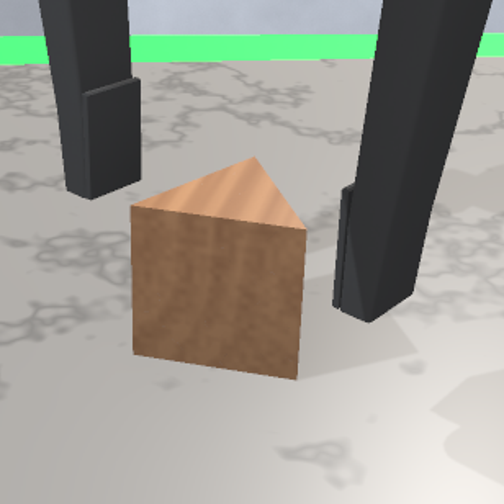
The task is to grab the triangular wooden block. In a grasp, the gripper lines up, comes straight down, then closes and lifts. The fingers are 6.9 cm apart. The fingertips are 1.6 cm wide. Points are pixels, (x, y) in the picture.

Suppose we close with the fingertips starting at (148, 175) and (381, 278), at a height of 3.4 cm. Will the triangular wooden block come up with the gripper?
Yes.
